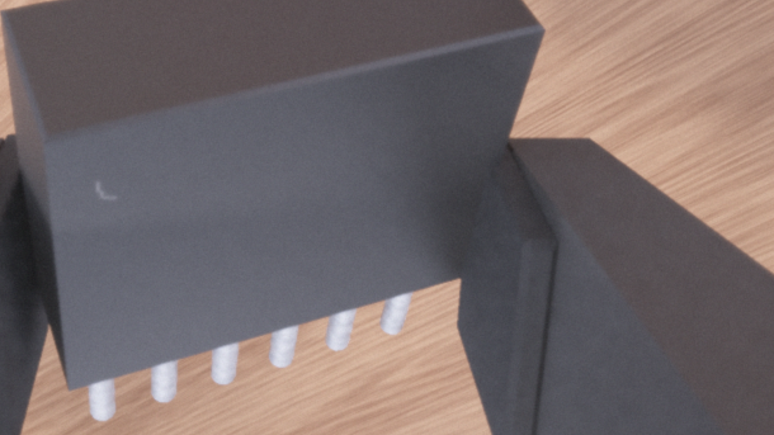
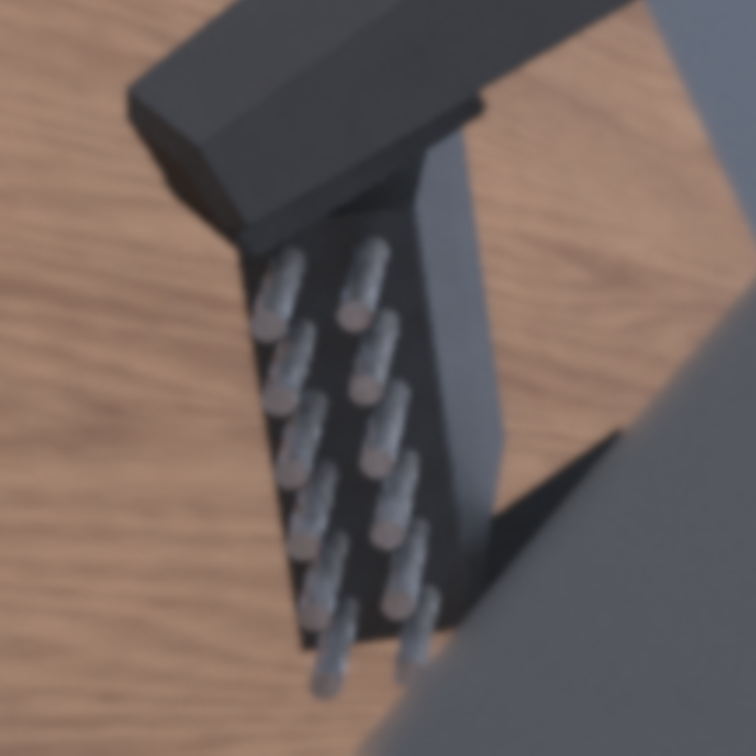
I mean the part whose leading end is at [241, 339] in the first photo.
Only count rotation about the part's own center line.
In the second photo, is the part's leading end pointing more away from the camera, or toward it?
toward
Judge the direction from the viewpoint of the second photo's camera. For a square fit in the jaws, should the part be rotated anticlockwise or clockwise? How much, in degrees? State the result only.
20° anticlockwise
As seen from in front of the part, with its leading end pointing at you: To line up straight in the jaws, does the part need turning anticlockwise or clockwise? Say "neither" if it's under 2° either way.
anticlockwise
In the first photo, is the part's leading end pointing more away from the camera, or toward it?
away
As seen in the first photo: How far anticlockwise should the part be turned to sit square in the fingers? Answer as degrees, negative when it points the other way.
-20
